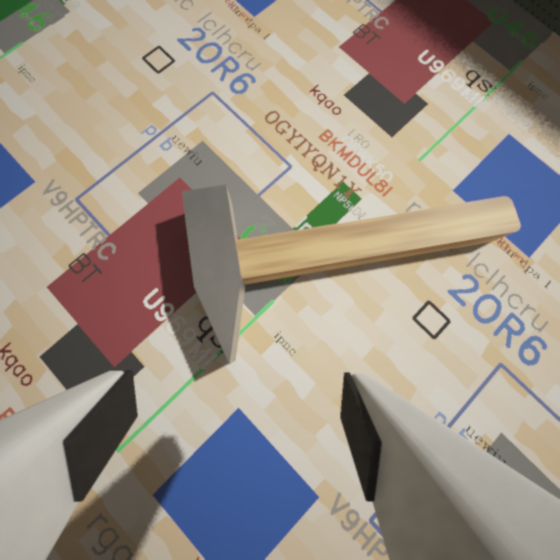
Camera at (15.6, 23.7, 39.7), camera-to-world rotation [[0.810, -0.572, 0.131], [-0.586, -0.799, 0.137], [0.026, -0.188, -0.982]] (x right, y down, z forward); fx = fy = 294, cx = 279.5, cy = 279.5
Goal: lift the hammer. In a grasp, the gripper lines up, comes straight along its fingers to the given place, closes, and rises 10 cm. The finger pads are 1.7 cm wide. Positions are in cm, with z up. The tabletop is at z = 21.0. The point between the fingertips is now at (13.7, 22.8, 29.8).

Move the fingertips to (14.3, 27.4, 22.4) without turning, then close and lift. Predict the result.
It's held firmly, and lifts cleanly.

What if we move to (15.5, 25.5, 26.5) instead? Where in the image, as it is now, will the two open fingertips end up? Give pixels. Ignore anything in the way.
(173, 302) and (318, 305)

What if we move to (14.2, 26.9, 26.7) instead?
(128, 293) and (276, 296)

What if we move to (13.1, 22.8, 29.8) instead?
(119, 407) and (327, 408)

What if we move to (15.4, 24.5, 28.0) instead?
(172, 320) and (337, 323)

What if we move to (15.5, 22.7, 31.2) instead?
(169, 367) and (404, 369)

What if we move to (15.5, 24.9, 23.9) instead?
(195, 316) and (318, 318)
